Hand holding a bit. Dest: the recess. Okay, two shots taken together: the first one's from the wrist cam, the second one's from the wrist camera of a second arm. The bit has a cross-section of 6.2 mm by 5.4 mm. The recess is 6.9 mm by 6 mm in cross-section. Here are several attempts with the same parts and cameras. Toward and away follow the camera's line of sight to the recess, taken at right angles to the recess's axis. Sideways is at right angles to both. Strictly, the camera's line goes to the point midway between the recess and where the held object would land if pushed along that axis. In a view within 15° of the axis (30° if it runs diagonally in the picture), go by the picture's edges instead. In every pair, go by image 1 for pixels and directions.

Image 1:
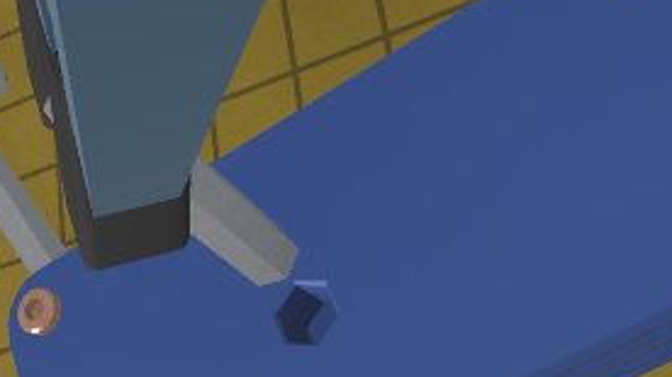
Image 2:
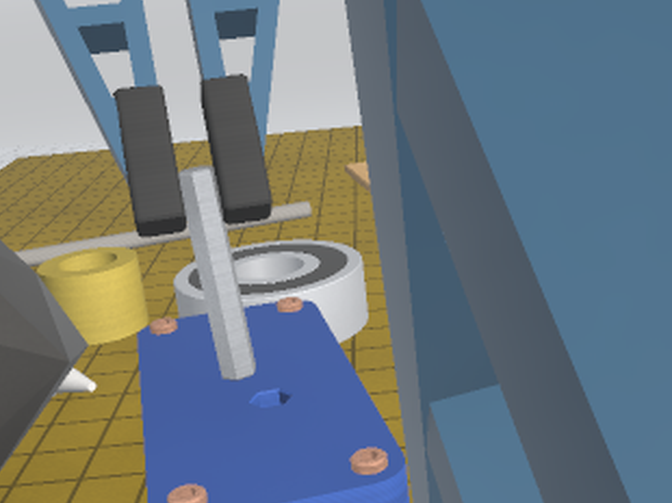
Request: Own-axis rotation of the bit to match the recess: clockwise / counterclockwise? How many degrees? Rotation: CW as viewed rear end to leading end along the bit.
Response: clockwise, 17°
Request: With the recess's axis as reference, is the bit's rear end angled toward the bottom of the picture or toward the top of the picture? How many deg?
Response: up, 5°
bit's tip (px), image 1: (272, 259)

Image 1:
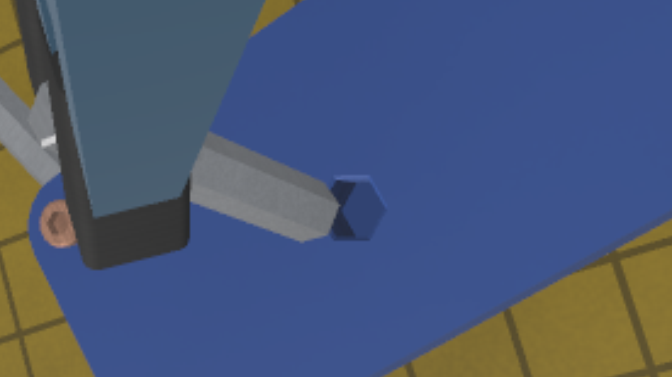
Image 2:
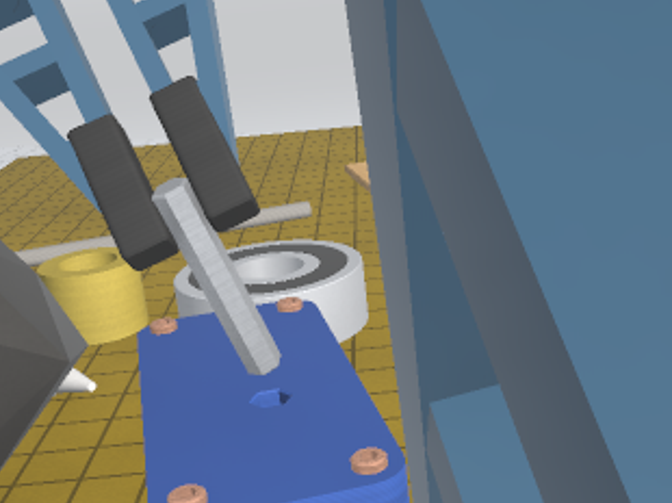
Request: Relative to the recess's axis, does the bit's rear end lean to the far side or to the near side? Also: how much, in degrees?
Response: far side, 17°
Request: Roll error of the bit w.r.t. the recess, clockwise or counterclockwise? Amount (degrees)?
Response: counterclockwise, 11°
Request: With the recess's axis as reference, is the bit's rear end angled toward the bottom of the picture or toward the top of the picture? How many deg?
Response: up, 10°
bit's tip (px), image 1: (314, 213)
